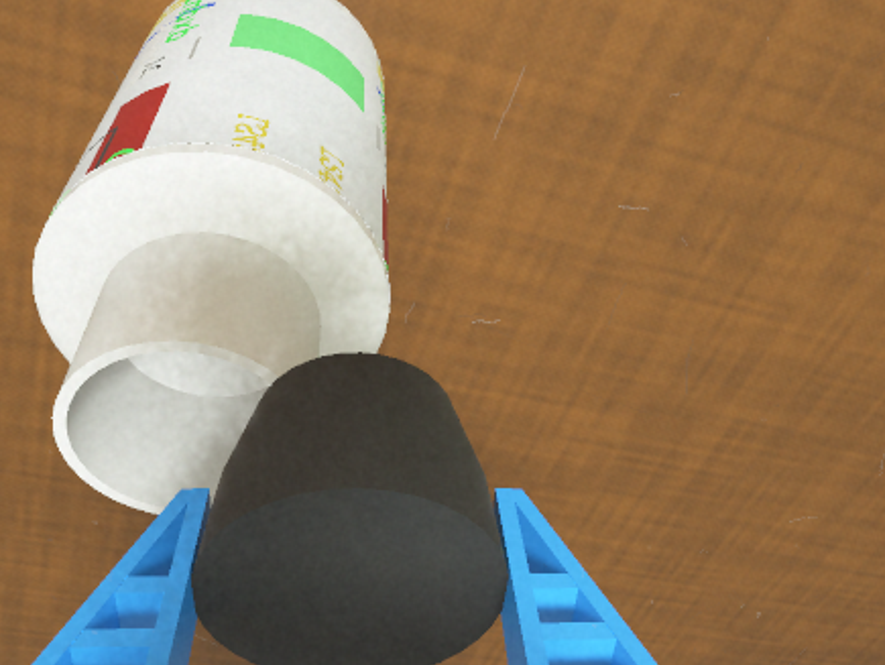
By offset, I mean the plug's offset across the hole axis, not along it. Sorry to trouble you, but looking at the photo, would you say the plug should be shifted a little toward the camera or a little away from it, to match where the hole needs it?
away
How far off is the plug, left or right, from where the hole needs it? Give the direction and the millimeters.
23.5 mm right
